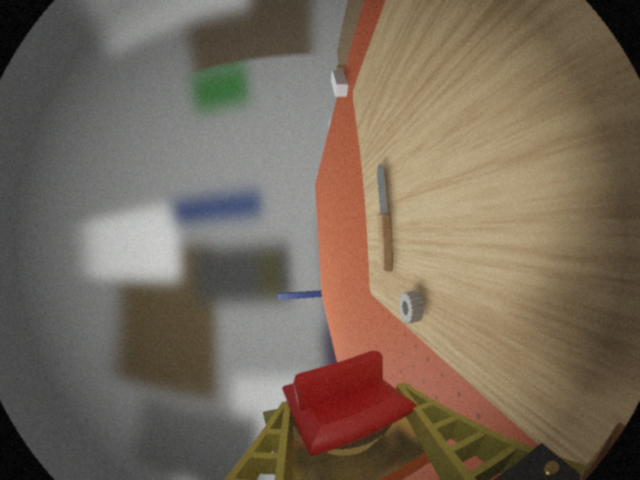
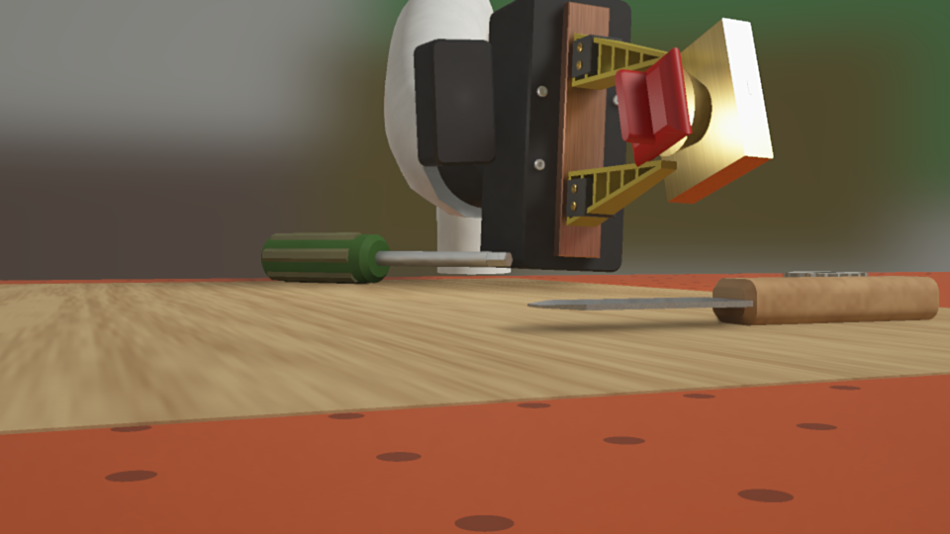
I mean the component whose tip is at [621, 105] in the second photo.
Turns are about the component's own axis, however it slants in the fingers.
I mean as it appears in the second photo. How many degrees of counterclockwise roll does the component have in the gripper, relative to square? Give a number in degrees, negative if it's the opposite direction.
17
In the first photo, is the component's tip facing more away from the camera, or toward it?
Toward
